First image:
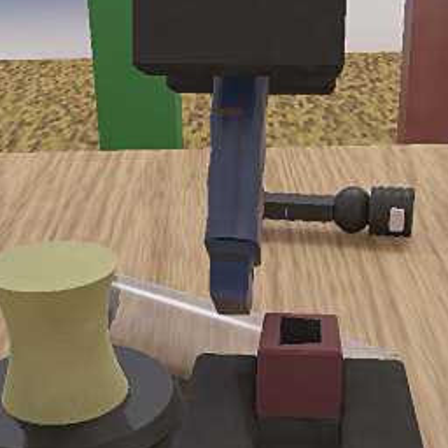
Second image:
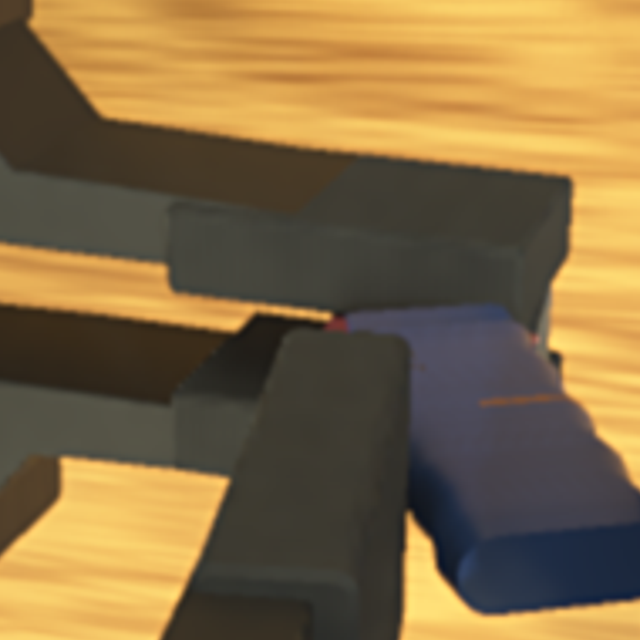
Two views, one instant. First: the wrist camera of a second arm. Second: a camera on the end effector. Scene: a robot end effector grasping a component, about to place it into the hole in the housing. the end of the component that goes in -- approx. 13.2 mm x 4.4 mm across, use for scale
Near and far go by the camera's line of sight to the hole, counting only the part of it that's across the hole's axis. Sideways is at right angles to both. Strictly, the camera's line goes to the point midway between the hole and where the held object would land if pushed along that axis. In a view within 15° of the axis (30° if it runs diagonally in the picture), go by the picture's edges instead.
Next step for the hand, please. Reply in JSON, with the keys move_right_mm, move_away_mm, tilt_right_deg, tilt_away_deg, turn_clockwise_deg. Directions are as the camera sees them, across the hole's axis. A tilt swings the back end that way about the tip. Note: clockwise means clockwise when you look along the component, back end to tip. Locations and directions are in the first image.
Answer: {"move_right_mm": 8.2, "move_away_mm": -0.7, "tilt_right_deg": -1, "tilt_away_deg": -23, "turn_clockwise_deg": 0}
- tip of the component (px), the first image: (231, 307)
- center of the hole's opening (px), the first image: (300, 330)
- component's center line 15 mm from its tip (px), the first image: (237, 184)
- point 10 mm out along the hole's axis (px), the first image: (303, 245)
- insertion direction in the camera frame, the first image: [-0.01, 0.97, 0.26]
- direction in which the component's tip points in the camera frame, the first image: [-0.04, 0.99, -0.13]
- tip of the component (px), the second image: (420, 330)
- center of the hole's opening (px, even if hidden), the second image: (418, 409)
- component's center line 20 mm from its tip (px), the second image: (485, 435)
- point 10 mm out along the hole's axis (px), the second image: (398, 460)
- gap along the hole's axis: 2.4 mm
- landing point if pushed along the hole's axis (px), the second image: (424, 319)
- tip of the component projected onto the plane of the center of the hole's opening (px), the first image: (231, 327)
